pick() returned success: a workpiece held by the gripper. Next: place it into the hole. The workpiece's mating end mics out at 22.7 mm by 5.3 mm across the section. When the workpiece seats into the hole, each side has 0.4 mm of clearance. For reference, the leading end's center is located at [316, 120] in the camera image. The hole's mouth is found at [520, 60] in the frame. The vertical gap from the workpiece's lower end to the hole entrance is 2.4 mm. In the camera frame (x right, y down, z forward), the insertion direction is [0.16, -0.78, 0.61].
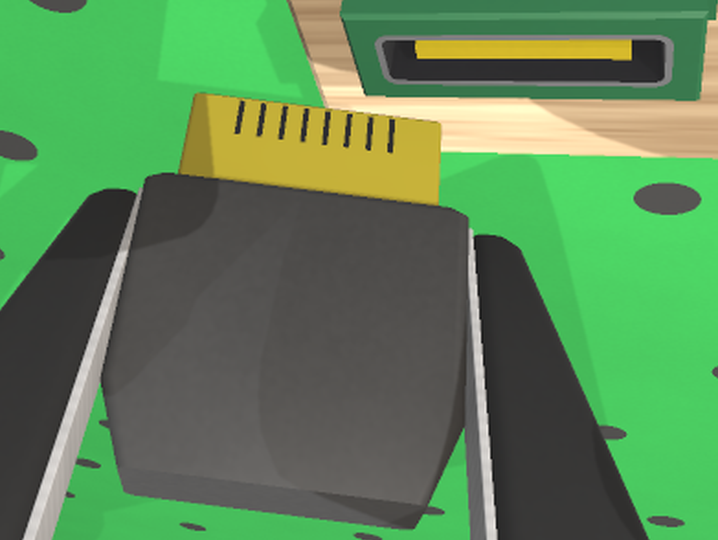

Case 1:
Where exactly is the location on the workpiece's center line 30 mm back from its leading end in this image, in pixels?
[275, 456]

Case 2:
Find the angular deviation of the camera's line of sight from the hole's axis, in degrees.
53.8°

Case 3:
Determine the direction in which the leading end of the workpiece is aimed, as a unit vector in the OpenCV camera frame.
[0.10, -0.79, 0.60]

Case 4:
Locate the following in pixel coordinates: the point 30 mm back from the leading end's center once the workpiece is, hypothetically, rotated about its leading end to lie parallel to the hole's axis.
[254, 451]

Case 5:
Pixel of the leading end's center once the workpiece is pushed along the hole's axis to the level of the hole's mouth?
[320, 99]

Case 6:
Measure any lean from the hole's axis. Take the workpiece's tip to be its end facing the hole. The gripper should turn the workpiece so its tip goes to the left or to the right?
So the tip goes to the right.

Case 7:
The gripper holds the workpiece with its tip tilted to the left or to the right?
The tip is tilted to the left.

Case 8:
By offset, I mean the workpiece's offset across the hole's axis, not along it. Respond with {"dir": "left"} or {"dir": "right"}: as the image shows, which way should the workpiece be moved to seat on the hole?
{"dir": "right"}

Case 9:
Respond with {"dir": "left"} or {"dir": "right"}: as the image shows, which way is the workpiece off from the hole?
{"dir": "left"}

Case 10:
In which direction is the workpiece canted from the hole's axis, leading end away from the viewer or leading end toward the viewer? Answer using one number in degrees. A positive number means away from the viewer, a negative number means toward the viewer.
-0.6

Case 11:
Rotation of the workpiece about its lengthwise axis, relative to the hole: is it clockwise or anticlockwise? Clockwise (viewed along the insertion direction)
Clockwise

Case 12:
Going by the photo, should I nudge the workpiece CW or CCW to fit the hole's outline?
Nudge it 15.9° CCW.

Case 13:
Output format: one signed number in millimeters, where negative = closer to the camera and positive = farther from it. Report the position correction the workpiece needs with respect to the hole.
-10.1
